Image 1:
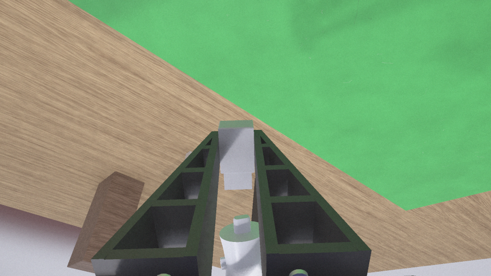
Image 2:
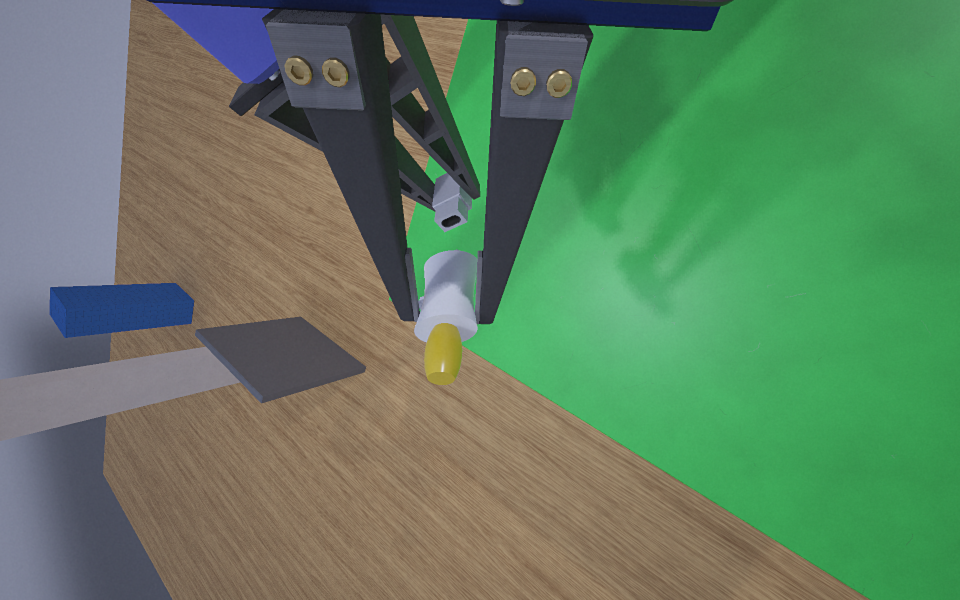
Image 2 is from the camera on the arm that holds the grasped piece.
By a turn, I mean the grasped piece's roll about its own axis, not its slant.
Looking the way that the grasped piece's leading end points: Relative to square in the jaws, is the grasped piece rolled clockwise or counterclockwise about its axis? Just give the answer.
Counterclockwise

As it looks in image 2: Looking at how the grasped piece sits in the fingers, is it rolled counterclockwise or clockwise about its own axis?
Counterclockwise

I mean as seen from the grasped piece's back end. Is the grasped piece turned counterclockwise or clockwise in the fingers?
Counterclockwise
